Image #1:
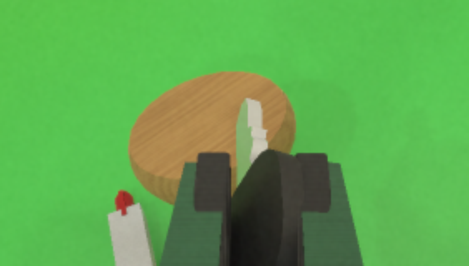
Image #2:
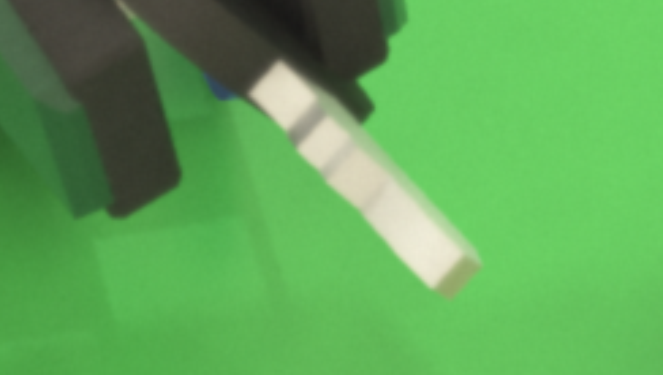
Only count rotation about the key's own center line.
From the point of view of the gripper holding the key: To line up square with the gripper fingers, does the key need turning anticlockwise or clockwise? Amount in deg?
anticlockwise, 23.6 deg
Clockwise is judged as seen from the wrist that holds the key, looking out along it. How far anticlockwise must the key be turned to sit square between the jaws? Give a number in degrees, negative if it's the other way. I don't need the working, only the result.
23.6
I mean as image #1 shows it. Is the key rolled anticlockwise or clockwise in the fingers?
clockwise
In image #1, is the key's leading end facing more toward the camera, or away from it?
away
